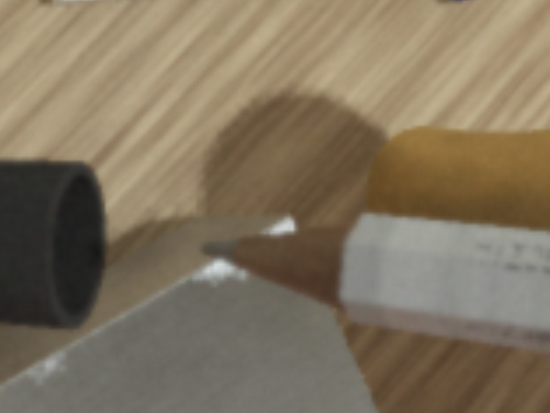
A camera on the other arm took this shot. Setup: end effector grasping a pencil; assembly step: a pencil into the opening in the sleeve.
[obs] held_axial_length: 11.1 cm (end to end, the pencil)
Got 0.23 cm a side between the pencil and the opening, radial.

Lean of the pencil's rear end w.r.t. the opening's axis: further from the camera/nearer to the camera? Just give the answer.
nearer
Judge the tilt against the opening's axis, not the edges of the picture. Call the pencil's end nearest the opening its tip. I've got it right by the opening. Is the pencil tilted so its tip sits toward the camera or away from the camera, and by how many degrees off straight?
Tip away from the camera, 10°
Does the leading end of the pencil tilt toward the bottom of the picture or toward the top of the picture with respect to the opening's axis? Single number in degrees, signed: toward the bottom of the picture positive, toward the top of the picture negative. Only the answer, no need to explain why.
-4
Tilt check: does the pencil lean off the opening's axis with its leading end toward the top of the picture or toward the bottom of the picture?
up
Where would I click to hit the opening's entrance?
(78, 245)
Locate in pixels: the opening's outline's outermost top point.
(82, 175)
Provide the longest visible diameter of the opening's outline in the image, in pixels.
140 px
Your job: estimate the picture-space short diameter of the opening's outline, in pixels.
50 px
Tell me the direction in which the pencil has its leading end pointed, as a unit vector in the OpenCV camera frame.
[-0.82, -0.12, 0.57]
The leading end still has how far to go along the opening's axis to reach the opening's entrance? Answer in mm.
13 mm
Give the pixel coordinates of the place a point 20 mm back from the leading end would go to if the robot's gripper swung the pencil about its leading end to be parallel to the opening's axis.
(410, 259)
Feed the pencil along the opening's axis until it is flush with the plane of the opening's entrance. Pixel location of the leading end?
(80, 241)
